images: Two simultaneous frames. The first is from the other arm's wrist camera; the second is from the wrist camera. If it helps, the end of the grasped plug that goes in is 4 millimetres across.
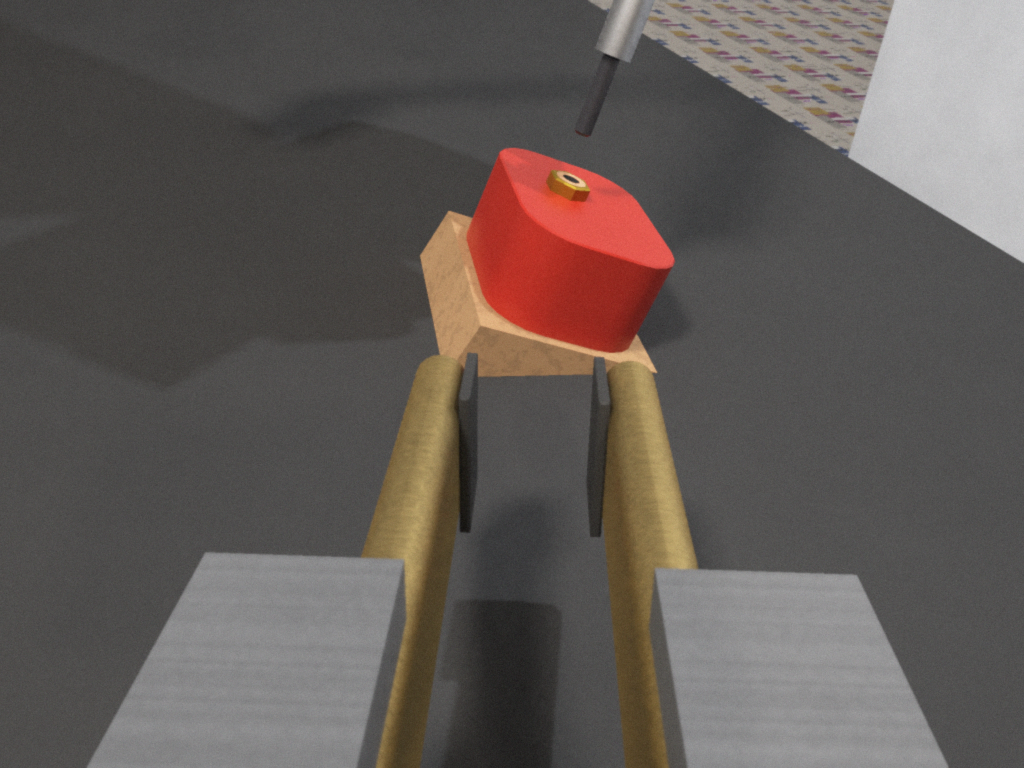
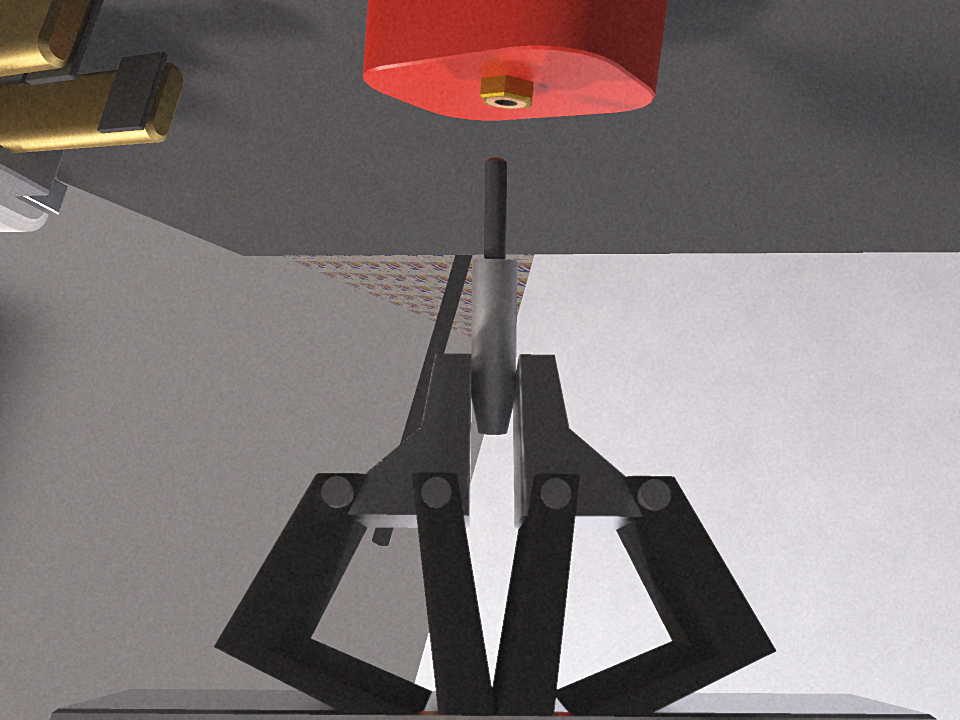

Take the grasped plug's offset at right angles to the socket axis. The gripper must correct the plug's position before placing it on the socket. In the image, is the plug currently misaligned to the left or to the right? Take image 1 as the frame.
To the left
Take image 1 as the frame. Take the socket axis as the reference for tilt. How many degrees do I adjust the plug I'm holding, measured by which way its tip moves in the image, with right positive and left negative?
-3°
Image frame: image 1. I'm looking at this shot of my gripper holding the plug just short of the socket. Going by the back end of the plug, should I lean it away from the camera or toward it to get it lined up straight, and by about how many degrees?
Toward the camera, 6°
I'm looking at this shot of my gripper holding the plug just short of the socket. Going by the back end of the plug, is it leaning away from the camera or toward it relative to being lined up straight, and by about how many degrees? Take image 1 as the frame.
Away from the camera, 6°
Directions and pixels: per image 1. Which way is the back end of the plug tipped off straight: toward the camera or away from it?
The back end is tipped away from the camera.
